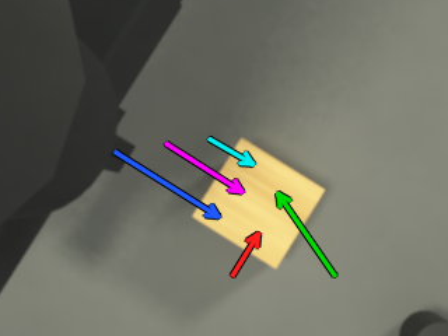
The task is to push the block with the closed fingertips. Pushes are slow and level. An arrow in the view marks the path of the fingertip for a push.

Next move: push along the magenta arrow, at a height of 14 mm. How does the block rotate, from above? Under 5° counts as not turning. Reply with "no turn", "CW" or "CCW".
no turn
